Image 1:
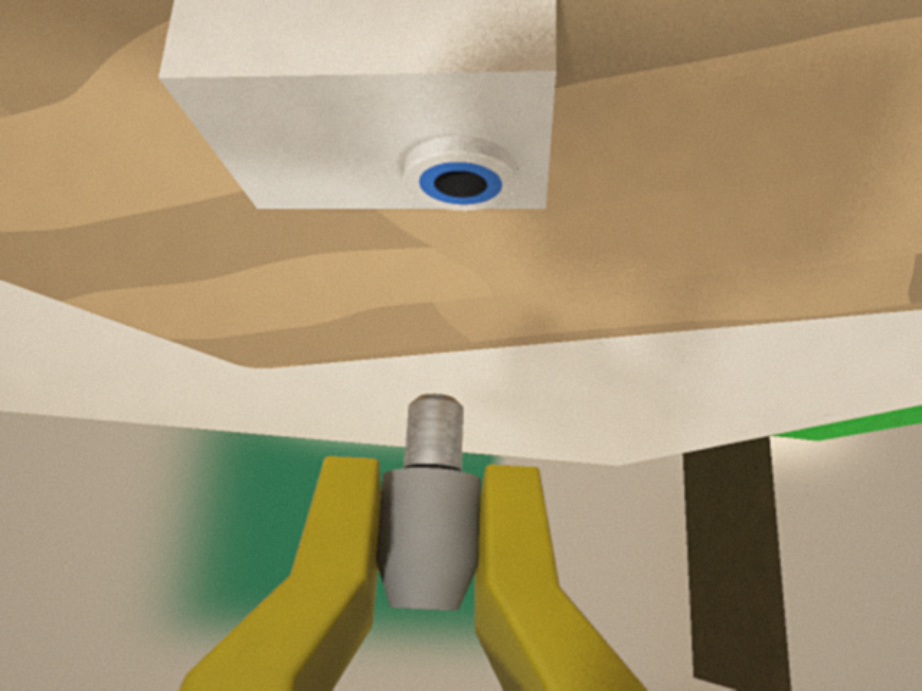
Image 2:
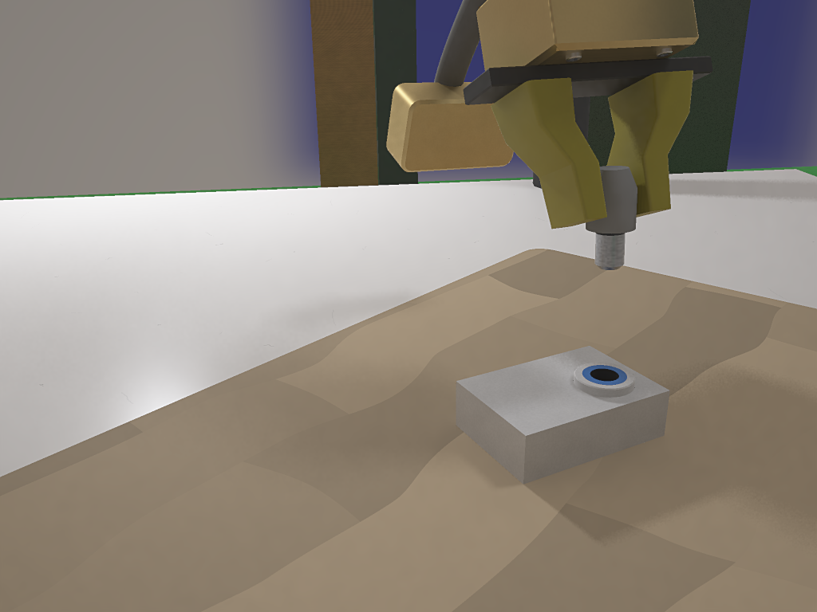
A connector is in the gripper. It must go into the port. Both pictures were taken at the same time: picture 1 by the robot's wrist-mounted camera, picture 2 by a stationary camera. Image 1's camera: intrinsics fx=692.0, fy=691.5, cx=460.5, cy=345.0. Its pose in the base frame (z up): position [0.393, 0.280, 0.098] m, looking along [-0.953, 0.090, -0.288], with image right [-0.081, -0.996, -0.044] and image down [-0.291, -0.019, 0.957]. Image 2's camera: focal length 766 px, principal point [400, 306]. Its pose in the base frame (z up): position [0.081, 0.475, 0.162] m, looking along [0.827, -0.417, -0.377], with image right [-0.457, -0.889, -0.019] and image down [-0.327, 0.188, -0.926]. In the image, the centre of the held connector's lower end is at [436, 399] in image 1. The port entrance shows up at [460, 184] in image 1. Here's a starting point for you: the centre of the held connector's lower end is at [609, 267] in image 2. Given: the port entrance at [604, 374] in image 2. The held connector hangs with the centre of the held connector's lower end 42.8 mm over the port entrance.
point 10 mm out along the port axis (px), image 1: [458, 231]
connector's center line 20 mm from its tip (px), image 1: [429, 514]
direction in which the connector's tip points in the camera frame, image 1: [0.04, -0.93, 0.37]
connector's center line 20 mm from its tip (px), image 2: [611, 211]
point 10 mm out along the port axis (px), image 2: [606, 350]
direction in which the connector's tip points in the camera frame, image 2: [0.05, 0.95, 0.30]
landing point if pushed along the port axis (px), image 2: [599, 376]
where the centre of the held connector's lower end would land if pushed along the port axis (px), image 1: [448, 184]

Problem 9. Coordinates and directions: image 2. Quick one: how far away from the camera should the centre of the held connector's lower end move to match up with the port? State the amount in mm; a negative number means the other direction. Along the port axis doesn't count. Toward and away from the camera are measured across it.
2

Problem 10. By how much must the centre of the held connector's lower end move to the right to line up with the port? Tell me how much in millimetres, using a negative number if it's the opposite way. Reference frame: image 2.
2

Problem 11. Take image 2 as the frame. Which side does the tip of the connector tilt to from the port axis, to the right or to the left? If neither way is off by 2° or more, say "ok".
right

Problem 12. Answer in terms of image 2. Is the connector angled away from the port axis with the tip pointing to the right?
yes

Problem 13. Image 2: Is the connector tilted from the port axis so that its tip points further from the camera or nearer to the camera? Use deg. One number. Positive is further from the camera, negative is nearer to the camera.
-4
